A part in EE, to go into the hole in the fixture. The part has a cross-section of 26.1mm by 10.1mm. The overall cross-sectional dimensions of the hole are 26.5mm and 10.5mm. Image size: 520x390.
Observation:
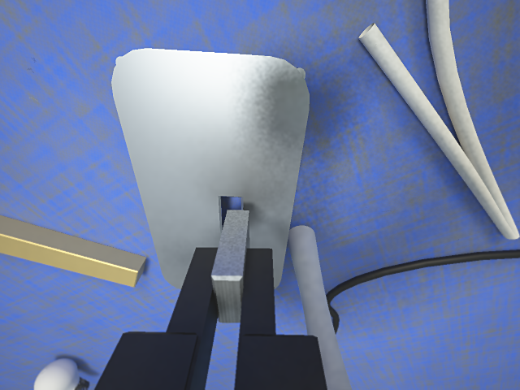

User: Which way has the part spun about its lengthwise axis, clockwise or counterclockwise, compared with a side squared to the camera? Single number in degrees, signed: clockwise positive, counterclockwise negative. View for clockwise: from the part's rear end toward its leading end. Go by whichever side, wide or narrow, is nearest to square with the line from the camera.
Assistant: -8.5

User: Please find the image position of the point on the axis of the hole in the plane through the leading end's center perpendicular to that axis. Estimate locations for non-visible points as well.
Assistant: (228, 230)

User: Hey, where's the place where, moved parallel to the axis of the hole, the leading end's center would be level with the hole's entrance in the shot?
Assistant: (241, 219)

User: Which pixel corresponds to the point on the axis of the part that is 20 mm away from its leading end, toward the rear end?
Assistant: (235, 261)

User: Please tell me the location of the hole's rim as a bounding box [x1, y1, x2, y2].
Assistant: [220, 197, 241, 237]

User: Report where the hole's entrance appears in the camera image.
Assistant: (231, 218)

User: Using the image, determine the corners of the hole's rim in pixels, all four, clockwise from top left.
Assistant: (220, 197), (241, 198), (240, 237), (222, 236)

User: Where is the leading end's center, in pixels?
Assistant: (239, 230)

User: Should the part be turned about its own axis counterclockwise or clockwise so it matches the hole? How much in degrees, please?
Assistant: 2.7° clockwise

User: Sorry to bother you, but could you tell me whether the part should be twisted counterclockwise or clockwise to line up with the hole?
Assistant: Clockwise

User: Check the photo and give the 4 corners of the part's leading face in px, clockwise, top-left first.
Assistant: (229, 210), (247, 210), (248, 248), (232, 248)

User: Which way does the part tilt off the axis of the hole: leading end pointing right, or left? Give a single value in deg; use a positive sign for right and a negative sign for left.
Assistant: 0.0
